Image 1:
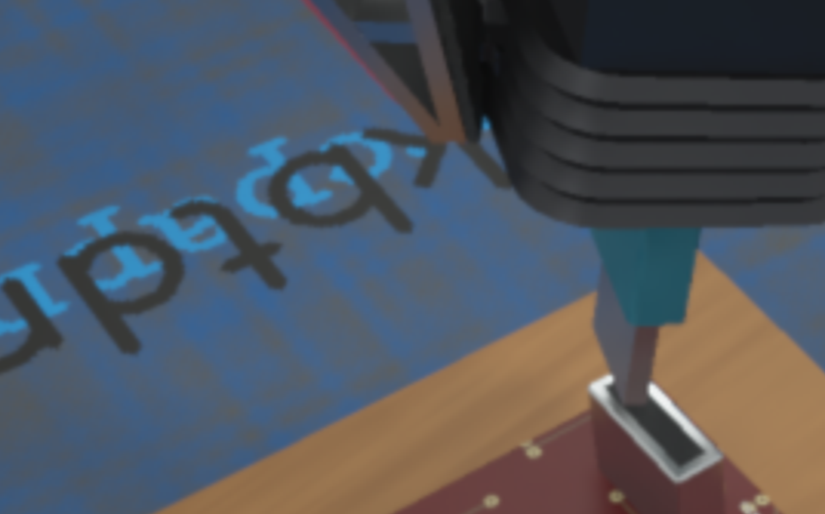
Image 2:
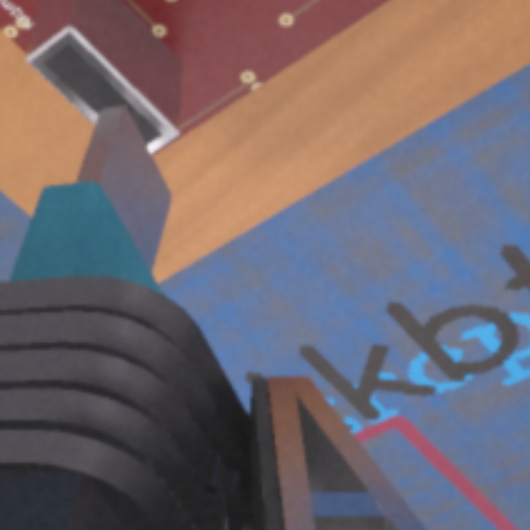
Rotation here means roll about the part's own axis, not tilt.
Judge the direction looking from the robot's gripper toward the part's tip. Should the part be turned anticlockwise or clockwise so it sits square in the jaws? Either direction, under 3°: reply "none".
Clockwise

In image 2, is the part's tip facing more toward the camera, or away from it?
Away

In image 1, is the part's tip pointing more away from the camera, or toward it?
Away
